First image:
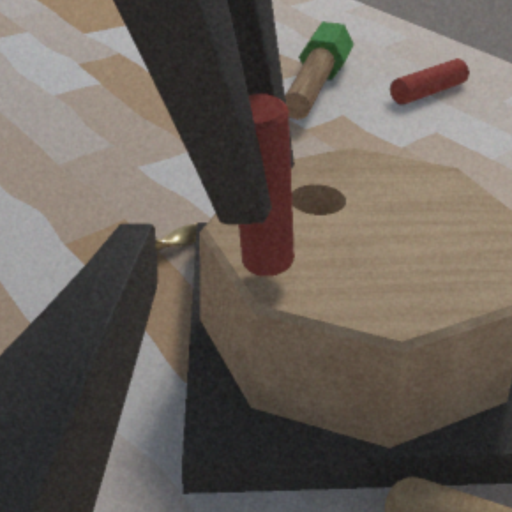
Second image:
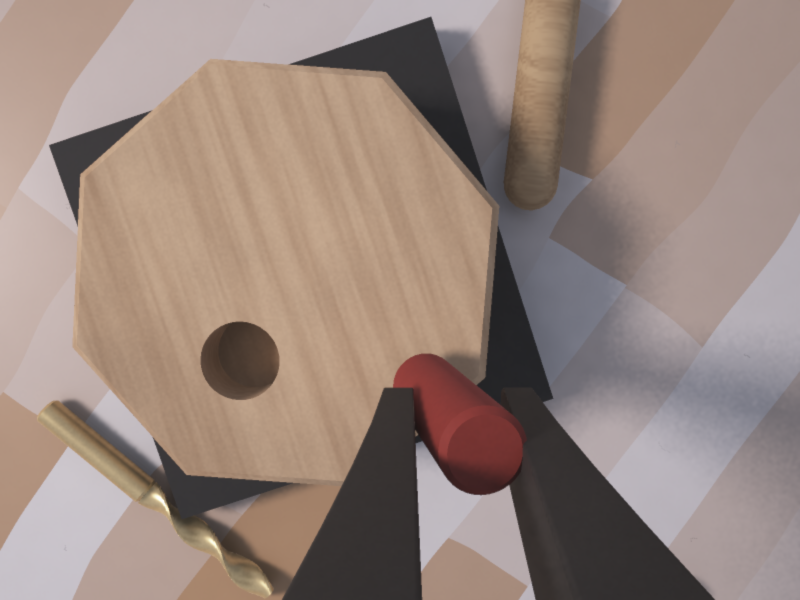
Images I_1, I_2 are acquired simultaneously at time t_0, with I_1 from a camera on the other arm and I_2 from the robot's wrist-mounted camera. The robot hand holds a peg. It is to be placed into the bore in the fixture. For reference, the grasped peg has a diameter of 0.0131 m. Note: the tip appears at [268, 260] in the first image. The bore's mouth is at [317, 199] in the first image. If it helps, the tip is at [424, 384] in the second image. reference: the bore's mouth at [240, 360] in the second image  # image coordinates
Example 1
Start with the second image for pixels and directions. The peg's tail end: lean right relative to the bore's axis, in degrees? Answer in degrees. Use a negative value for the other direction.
+9
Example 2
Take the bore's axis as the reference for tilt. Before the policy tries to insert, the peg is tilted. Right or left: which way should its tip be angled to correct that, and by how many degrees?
Right, 9 degrees
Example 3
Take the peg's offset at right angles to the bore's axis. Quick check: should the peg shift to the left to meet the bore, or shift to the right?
It should shift to the left.
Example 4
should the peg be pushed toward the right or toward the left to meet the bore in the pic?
toward the left
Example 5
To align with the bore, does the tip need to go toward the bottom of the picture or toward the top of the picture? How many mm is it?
Up, 4.1 mm
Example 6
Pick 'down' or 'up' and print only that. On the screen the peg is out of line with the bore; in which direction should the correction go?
up
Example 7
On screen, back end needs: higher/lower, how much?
Higher, 2°
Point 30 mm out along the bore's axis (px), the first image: [323, 106]
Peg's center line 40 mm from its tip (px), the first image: [259, 129]
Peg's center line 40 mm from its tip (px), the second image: [474, 441]
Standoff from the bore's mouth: 4.7 mm
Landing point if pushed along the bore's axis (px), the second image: [423, 380]
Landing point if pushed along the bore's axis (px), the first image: [267, 275]
